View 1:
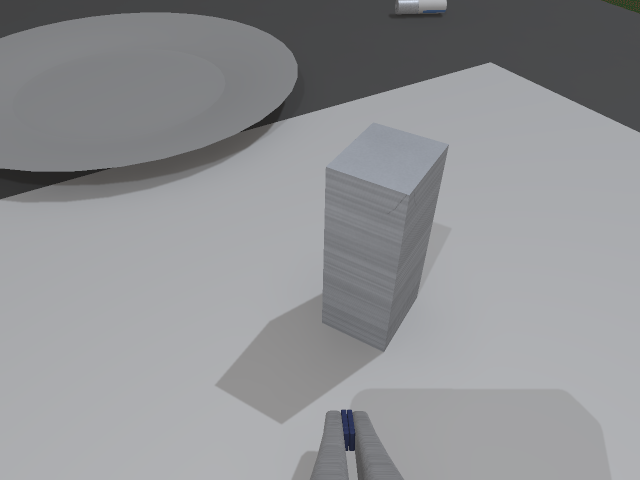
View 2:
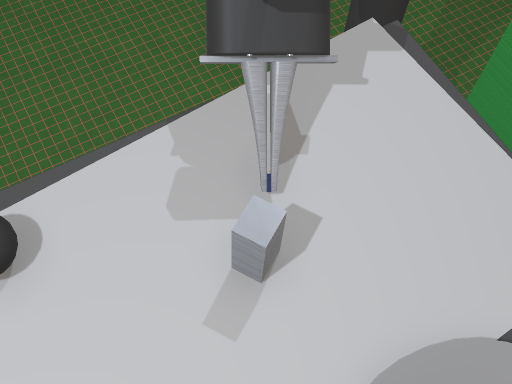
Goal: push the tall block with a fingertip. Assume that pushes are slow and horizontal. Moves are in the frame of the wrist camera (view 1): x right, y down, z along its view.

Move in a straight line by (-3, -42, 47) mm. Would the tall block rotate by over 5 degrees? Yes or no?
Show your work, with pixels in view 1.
The push goes from (346, 417) to (333, 279).
In view 1, it goes mostly up.
The center of mass is at (378, 242). Projected to the push's height, it's at (373, 288).
The push's line passes left of the center of mass.
Pushing up, left of the center of mass, turns it clockwise.
Answer: Yes
